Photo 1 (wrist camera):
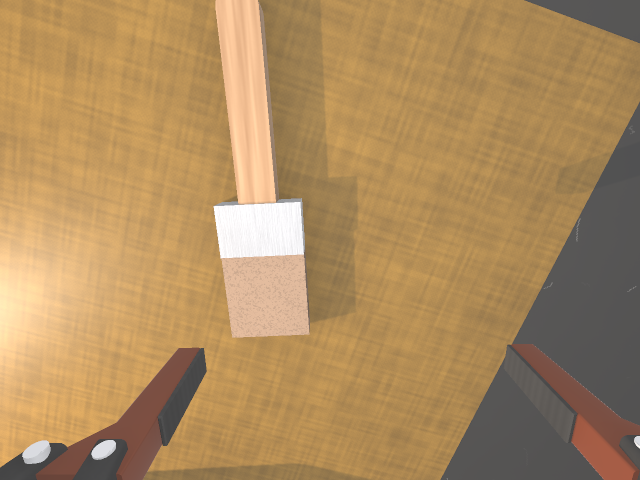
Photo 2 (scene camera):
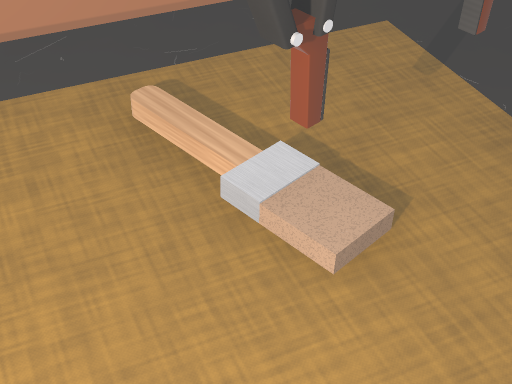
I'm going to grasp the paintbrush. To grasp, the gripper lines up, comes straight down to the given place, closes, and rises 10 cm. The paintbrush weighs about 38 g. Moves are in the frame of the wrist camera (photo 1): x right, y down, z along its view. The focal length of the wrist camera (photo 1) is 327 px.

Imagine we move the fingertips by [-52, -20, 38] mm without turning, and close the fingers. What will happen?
The fingers miss it, and close on air.

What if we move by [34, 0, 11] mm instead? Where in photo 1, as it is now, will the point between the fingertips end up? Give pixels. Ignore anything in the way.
[439, 347]

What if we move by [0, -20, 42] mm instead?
[345, 284]
